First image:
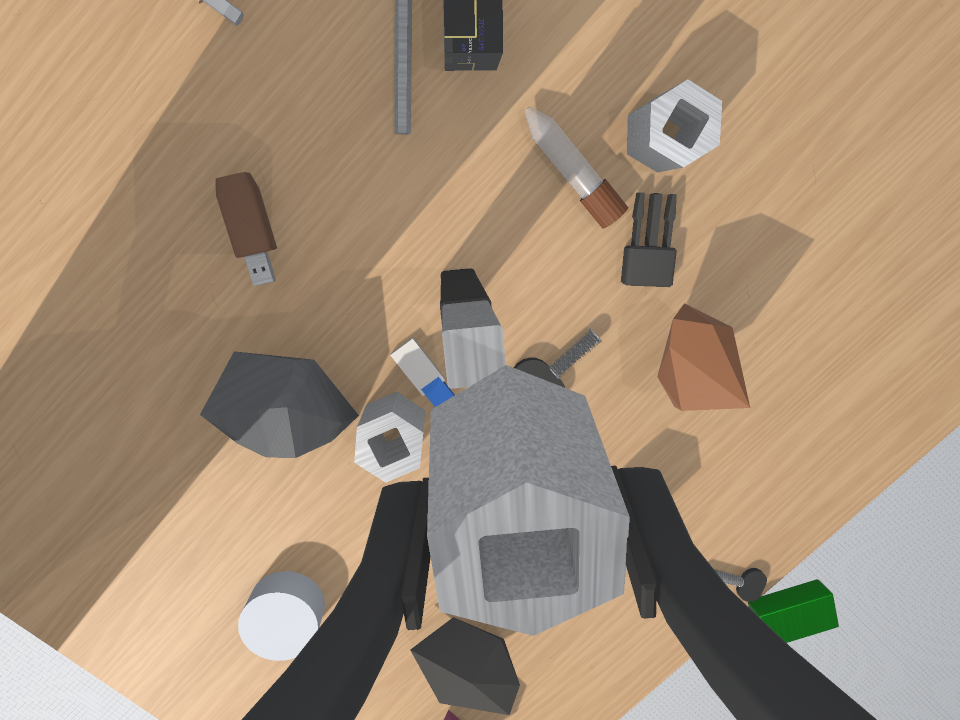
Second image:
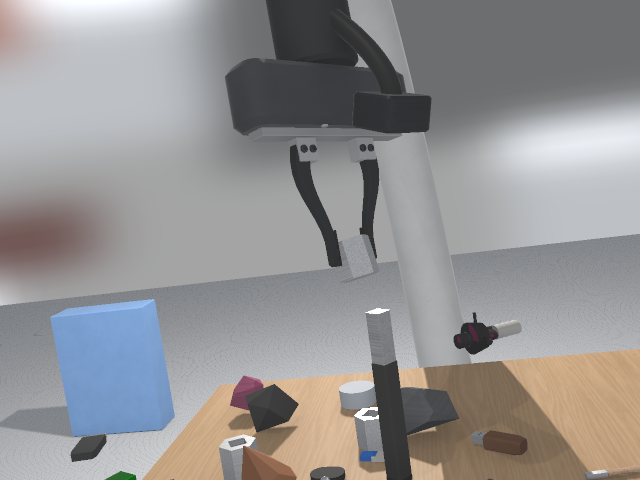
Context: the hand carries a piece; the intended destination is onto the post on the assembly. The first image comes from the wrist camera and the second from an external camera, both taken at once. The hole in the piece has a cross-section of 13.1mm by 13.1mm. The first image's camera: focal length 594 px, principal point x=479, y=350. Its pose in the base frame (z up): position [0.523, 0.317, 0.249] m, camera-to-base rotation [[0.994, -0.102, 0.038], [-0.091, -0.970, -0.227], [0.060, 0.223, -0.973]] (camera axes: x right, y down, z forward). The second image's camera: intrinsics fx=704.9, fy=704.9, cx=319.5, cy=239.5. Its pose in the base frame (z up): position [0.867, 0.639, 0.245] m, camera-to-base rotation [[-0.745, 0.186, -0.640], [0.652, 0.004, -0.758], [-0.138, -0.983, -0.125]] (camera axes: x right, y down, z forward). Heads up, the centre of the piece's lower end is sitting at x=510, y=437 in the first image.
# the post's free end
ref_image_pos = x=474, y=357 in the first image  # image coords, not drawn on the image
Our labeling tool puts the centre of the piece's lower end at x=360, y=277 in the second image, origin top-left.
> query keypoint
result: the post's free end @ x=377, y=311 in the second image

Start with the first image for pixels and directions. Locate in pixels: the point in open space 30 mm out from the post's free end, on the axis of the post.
x=484, y=400
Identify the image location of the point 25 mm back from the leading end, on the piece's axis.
x=527, y=550
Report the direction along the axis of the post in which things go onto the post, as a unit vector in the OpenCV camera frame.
[-0.06, -0.22, 0.97]
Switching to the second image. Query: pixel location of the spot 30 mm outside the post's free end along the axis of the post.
x=372, y=269
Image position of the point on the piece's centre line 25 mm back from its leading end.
x=349, y=244
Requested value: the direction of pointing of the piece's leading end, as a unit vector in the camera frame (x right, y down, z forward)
[0.30, 0.95, -0.12]
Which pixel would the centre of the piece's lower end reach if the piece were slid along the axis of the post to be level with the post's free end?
x=364, y=311
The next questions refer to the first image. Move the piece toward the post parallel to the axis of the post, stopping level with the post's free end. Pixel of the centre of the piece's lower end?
x=497, y=394
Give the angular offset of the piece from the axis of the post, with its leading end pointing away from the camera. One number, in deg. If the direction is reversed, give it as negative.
-17
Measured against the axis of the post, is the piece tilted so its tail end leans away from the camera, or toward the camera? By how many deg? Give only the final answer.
away, 17°
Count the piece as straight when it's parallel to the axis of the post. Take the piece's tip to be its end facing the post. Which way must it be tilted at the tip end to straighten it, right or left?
left
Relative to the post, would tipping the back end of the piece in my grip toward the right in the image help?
Yes
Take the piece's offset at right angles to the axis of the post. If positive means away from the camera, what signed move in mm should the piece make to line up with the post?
-9.3 mm
